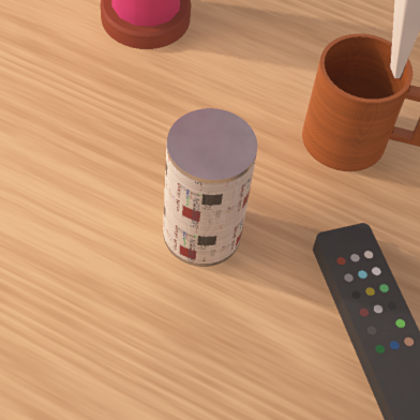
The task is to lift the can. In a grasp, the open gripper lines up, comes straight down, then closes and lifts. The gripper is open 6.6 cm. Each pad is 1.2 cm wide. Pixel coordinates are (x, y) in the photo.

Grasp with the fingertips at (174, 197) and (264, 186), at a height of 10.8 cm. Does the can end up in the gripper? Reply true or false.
false
